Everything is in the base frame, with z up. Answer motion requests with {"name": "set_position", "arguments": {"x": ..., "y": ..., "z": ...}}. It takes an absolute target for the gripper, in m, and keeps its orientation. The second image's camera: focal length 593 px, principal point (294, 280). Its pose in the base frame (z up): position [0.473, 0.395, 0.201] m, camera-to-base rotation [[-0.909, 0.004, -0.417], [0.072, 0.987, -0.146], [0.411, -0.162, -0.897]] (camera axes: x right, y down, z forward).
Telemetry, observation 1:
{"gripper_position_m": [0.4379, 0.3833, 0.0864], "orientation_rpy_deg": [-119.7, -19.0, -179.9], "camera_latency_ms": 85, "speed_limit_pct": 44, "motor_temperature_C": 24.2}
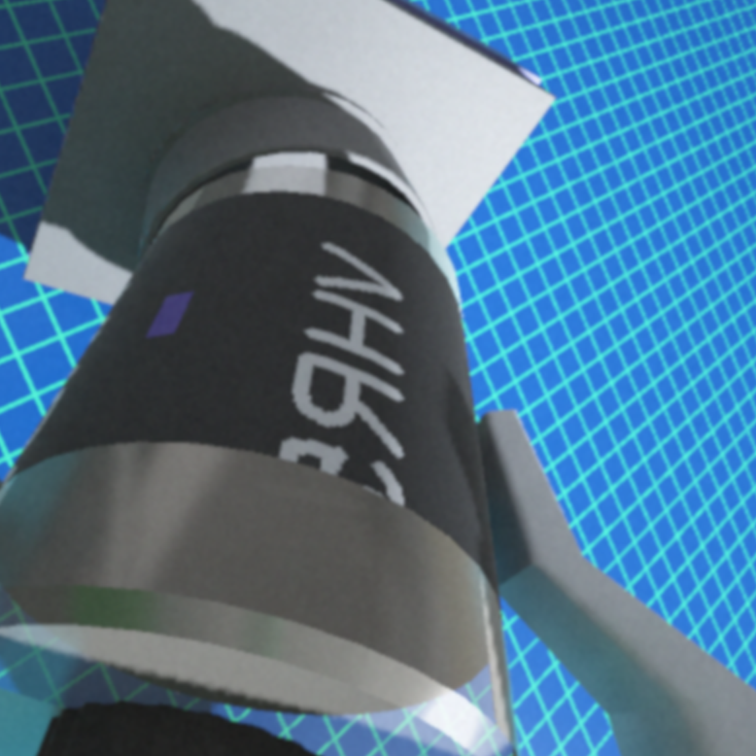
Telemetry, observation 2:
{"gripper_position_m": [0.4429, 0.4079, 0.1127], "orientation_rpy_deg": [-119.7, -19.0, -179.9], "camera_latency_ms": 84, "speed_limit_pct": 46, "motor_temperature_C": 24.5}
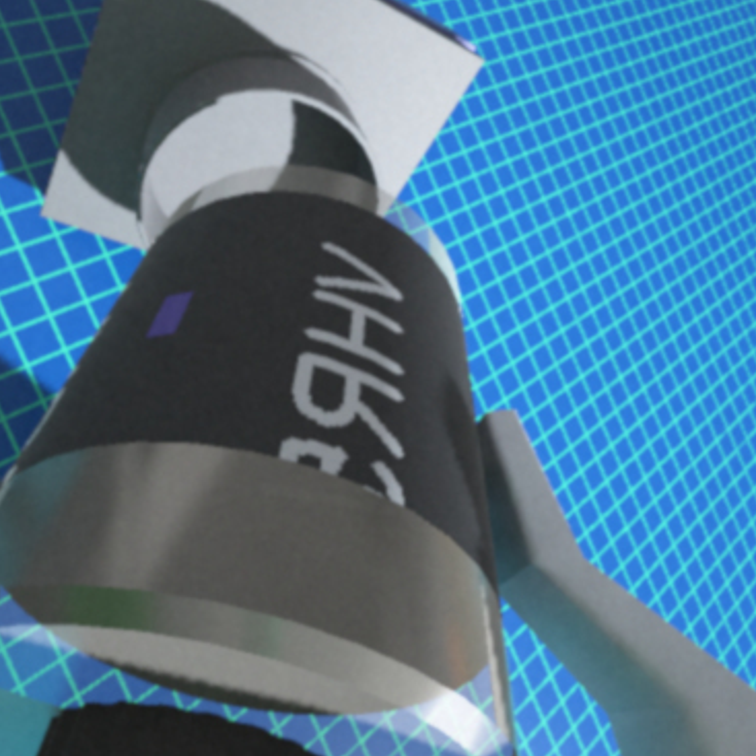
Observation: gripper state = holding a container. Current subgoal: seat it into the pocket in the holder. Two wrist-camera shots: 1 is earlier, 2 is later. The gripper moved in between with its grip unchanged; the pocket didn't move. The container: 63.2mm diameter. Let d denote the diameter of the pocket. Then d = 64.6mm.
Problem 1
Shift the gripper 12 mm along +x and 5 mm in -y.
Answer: {"name": "set_position", "arguments": {"x": 0.4549, "y": 0.4029, "z": 0.1127}}
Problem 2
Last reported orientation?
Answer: [-119.7, -19.0, -179.9]
